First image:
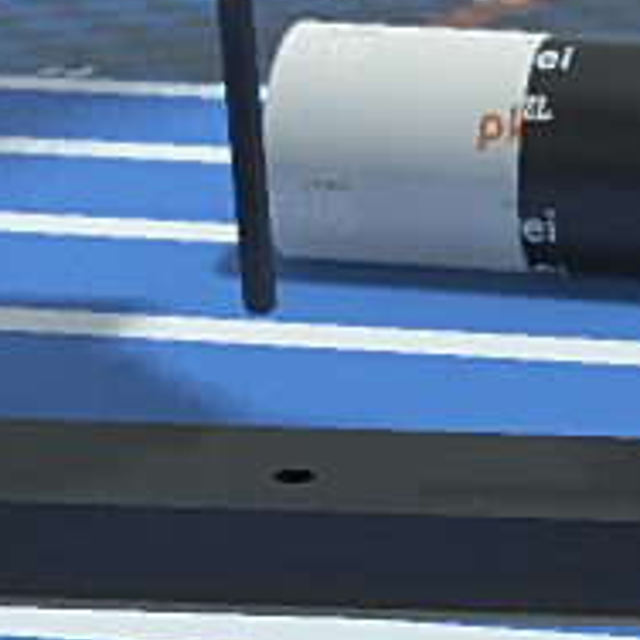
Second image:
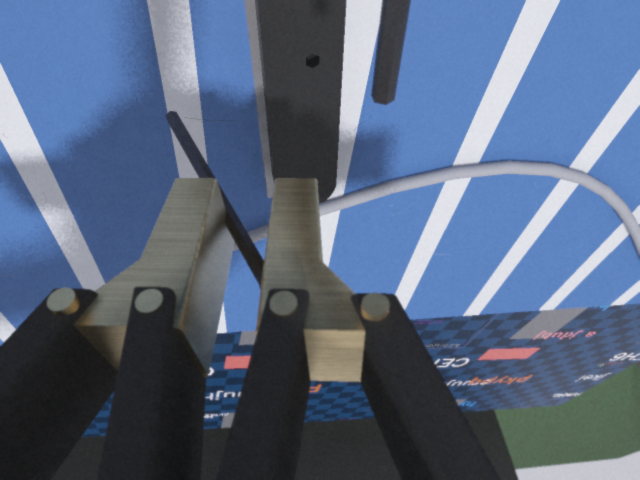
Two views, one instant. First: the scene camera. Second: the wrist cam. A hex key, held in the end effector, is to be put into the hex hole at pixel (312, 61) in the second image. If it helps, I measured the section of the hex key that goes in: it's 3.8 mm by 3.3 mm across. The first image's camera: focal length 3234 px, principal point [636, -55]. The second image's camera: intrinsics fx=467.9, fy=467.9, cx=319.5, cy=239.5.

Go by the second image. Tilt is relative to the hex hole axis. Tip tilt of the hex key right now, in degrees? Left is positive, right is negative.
+18°
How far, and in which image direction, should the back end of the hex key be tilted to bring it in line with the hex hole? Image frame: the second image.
18° to the left
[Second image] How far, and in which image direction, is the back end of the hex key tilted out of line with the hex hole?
18° to the right
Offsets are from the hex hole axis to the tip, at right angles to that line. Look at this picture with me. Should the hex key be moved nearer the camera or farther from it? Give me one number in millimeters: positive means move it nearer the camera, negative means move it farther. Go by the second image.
+9 mm
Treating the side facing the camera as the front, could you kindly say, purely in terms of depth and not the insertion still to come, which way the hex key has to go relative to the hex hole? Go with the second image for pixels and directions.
Toward the front
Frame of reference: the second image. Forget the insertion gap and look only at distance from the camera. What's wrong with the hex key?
Too far from the camera.
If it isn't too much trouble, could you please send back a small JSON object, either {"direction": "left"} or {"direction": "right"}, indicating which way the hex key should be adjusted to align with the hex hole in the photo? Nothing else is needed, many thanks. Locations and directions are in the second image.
{"direction": "right"}
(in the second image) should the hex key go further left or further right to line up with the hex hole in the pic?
further right
